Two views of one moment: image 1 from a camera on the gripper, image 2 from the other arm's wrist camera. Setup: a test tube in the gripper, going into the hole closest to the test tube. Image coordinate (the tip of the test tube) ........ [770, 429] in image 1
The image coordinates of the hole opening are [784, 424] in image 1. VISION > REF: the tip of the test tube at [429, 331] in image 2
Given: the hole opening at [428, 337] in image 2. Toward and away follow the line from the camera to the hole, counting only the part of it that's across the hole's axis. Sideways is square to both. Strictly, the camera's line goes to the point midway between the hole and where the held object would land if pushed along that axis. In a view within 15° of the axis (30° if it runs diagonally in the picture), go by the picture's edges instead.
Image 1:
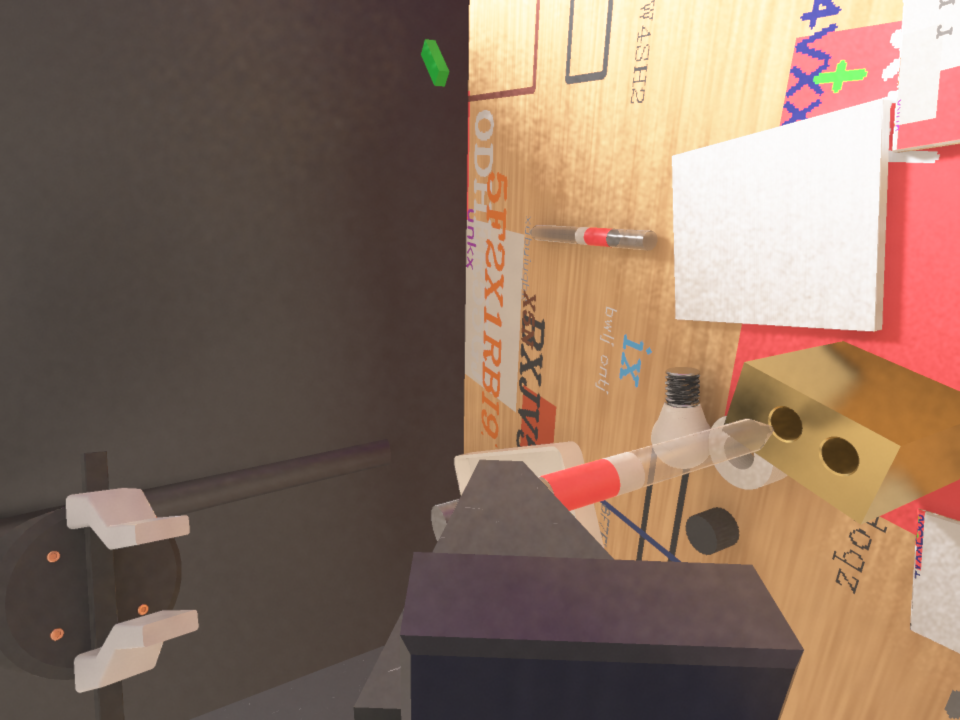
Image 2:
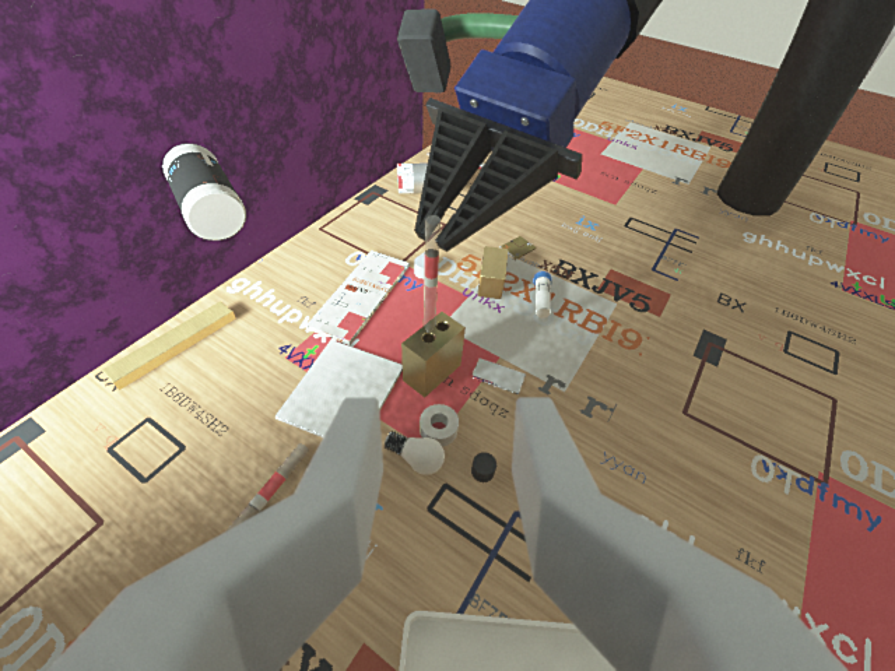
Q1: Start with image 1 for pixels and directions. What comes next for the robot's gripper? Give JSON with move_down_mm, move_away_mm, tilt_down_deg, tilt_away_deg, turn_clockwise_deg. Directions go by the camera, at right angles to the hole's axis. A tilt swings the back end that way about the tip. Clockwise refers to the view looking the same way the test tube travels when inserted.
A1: {"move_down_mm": -0.1, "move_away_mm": 0.0, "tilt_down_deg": 0, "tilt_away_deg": 0, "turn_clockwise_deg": 0}
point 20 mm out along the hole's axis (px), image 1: [734, 439]
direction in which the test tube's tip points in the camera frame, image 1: [0.89, -0.14, 0.44]
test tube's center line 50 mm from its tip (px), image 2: [430, 280]
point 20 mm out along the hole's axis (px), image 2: [429, 319]
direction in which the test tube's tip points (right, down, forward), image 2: [-0.05, 0.65, 0.76]
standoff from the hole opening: 6.3 mm
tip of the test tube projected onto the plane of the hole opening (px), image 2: [428, 337]
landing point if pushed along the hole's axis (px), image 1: [785, 424]
